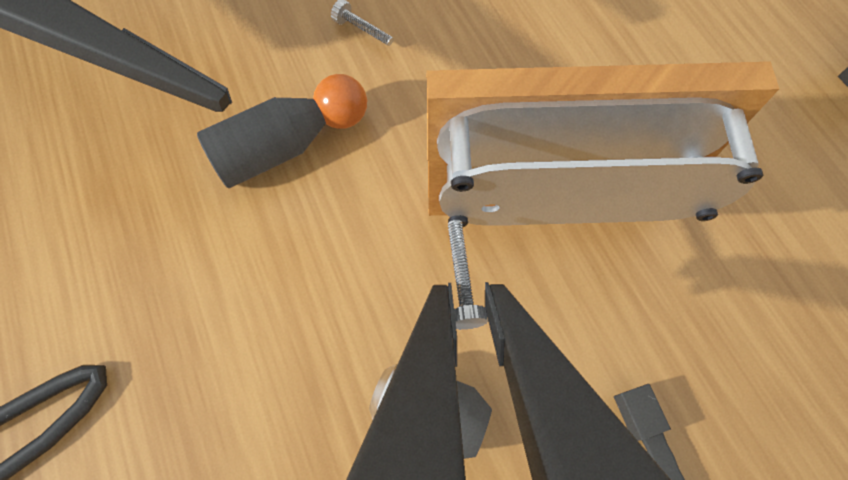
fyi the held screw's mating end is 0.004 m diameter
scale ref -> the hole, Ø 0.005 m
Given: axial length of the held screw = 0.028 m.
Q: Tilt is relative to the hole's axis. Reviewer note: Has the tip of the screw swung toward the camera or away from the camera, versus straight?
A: The tip has swung 3° away from the camera.
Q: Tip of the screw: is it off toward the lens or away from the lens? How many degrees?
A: Away from the lens, 3°
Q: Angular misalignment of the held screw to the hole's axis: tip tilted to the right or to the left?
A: left
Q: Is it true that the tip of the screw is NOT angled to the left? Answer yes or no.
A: no
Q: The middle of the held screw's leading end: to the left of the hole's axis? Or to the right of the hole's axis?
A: left
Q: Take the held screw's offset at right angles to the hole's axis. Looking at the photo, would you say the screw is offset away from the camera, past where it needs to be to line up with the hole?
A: No
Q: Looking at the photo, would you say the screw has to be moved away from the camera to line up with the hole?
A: Yes
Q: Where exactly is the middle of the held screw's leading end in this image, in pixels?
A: [454, 223]
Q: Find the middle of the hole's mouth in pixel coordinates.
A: [490, 208]
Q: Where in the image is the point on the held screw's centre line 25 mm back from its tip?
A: [467, 311]
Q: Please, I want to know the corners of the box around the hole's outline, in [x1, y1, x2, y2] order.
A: [481, 204, 499, 212]
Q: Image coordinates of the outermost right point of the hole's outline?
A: [499, 207]
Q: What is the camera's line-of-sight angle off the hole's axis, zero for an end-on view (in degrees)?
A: 65 deg
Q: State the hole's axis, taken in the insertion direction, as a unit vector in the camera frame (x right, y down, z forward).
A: [-0.03, -0.93, 0.38]
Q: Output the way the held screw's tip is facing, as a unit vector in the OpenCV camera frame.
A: [-0.11, -0.89, 0.44]
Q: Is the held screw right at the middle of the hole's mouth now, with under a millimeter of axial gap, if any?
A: no
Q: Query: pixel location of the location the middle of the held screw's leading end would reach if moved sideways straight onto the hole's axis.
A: [491, 225]
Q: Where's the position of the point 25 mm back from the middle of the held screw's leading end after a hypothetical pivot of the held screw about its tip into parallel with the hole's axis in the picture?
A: [459, 313]
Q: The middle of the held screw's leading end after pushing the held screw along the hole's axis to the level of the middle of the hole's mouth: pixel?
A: [453, 205]
